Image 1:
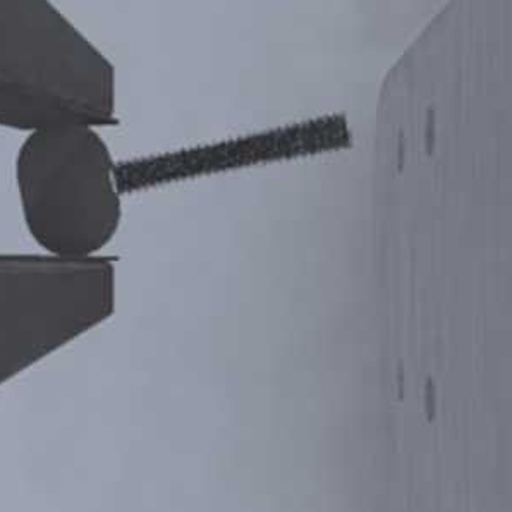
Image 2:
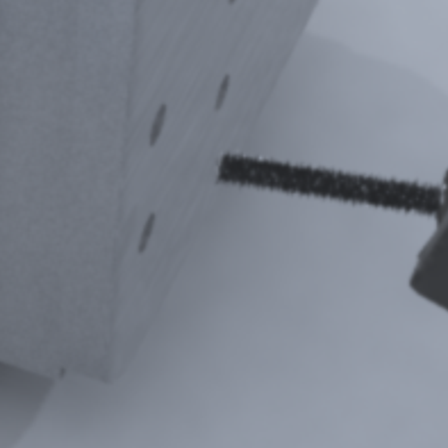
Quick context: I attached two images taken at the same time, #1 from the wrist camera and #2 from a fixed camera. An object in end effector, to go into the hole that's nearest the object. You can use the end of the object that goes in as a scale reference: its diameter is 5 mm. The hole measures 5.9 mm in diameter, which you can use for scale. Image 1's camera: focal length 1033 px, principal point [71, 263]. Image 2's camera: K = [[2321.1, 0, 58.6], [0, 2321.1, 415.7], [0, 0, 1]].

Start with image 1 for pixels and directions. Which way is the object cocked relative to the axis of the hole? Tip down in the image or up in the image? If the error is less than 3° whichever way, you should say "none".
up
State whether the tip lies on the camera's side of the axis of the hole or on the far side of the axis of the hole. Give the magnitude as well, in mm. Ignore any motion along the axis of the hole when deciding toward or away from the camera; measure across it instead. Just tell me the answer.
far side, 3.2 mm
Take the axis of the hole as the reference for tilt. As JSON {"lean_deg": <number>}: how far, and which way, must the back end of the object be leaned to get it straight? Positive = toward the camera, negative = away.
{"lean_deg": -2}
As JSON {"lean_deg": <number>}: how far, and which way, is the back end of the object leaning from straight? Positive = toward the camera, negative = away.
{"lean_deg": 2}
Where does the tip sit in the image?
[349, 129]
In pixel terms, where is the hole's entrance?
[429, 132]
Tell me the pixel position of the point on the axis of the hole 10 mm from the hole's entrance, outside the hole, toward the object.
[341, 133]
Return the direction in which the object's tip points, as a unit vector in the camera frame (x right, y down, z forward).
[0.97, -0.20, -0.14]
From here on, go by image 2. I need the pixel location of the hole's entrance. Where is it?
[157, 125]
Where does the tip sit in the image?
[217, 166]
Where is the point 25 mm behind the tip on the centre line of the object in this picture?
[408, 197]
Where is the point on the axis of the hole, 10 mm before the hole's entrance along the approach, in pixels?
[230, 147]
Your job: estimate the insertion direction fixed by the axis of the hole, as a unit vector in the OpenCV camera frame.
[-0.93, -0.31, 0.21]
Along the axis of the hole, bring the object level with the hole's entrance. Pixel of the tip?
[153, 147]
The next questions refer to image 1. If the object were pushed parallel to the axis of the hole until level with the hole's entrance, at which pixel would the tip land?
[424, 128]
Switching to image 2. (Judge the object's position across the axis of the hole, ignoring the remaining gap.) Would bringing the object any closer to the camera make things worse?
No
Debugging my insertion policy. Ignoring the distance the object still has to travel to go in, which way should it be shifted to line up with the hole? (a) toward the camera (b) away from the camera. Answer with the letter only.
a
